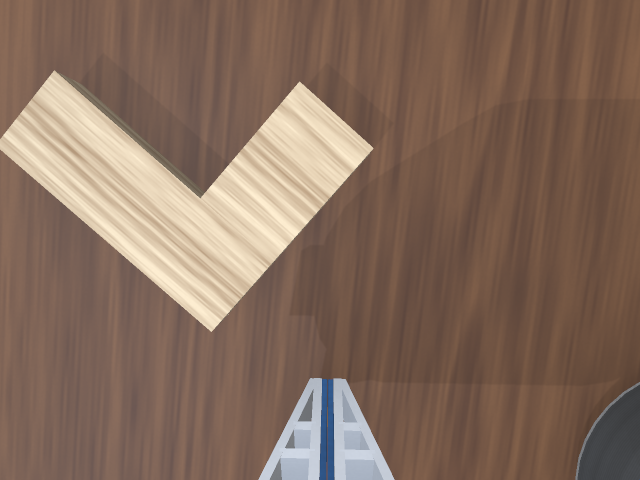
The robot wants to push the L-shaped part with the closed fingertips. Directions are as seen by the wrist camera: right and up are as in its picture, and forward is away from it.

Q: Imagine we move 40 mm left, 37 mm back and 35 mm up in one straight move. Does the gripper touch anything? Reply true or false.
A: false
